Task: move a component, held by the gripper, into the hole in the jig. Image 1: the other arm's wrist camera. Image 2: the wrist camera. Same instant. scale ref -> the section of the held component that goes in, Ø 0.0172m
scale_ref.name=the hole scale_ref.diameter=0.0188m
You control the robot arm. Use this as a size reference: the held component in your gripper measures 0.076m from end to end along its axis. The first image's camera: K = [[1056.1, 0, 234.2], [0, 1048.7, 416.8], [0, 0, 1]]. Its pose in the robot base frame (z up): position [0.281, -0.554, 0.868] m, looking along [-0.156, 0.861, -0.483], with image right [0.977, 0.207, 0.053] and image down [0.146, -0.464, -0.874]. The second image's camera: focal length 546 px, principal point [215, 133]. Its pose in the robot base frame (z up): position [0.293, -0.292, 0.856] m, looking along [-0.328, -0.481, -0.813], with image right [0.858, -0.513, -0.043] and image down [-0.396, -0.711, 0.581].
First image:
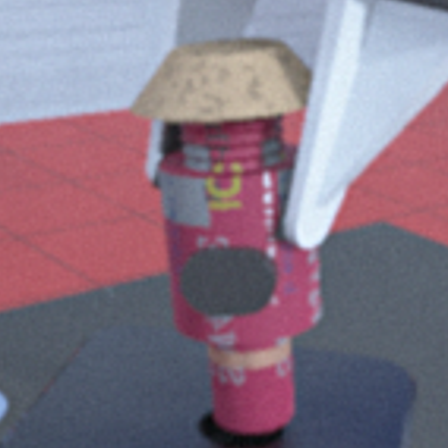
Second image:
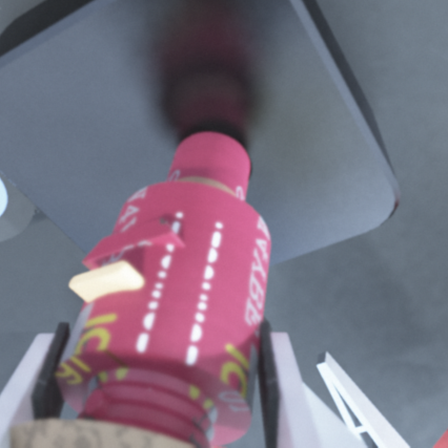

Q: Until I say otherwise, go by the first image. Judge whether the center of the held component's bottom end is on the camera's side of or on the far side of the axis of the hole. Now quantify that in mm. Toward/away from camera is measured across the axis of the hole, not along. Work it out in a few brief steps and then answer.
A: The first image: leading end at [254, 414], hole at [240, 427]
The second image: leading end at [213, 160], hole at [212, 168]
Let g be the gap along the axis, d the offset away from the first image's camera, and s the offset to the right in the first image
s ≈ 2.7 mm
In the first image it looks 2.9 mm out along the axis: 0.87 g + 0.49 d = 2.9
In the second image it looks -1.8 mm out along the axis: 0.63 g - 0.56 d - 0.54 s = -1.8
Solving: g = 1.8 mm, d = 2.7 mm
=> Far side, 2.7 mm

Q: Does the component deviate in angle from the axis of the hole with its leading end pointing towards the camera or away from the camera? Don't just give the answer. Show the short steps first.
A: If it were straight, the component would be seen about 61° from end-on
It's seen about 63° from end-on
Its rear end leans 63 - 61 = 2° away from the camera, so its leading end points towards the camera
=> Towards

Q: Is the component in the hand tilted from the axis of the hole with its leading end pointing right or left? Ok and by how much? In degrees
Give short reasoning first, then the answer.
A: Leading end at [254, 414]
50 mm back along its center line: [237, 187]
If it were straight, that would be at [270, 189]
The difference has a component of 33.3 px left
At about 5.16 px/mm, that's 33.3 / 5.16 = 6.5 mm
Its rear end leans asin(6.5 / 50) = 7° that way, so its leading end points right
=> Right, 7°
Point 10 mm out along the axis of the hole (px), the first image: [243, 386]
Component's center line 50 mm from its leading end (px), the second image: [160, 367]
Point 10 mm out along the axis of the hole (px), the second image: [209, 196]
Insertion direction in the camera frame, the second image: [0.04, -0.58, 0.81]
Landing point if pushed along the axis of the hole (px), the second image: [213, 155]
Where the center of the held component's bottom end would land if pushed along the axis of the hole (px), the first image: [253, 422]
